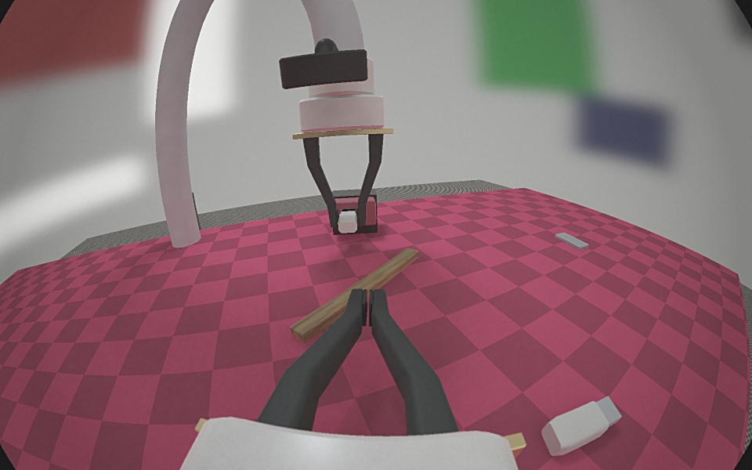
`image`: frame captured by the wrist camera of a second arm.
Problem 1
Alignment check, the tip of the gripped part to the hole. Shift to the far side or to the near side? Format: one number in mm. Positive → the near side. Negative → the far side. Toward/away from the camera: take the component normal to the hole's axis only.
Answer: 0

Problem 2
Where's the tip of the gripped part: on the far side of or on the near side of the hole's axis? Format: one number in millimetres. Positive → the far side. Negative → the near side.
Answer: 0

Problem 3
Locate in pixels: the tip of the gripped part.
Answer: x=348, y=215

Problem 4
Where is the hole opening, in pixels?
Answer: x=348, y=213

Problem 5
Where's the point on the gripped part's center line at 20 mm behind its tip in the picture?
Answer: x=348, y=220

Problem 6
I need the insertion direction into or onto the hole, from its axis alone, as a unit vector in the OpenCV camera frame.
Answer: [-0.07, -0.36, 0.93]

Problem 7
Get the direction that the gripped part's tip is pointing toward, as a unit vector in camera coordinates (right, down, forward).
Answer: [-0.07, -0.36, 0.93]

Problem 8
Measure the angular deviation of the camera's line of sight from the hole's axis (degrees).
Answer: 17°

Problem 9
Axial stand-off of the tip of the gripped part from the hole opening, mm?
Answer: Can't tell exactly at this size: probably 0 to 17 mm. A closer look would help.

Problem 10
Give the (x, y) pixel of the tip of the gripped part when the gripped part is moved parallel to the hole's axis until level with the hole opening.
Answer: x=348, y=213
